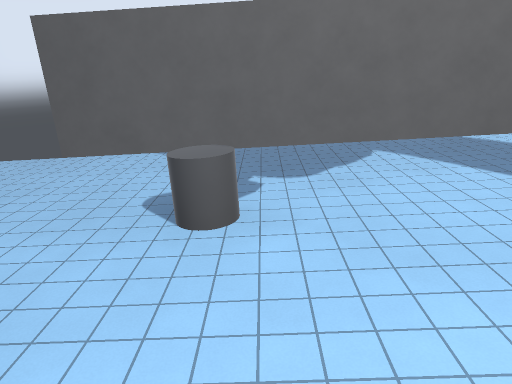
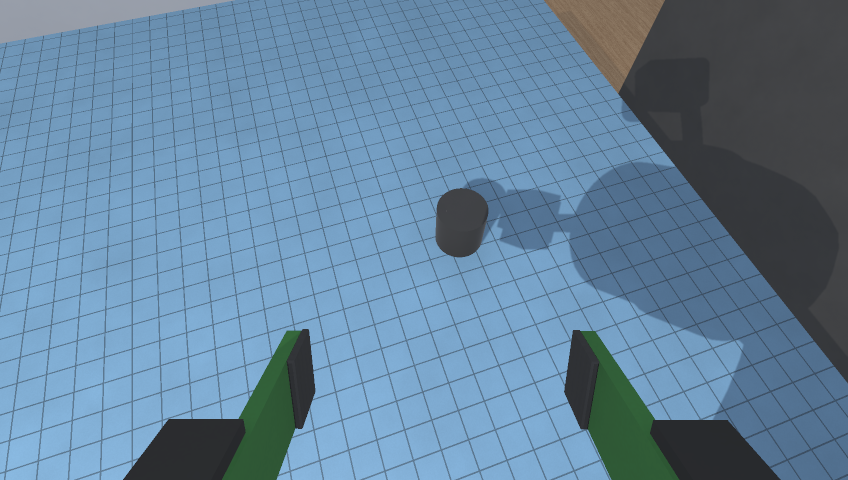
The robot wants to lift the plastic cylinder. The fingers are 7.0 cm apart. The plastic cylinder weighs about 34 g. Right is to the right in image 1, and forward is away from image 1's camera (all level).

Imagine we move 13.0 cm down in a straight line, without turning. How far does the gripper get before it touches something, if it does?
All the way
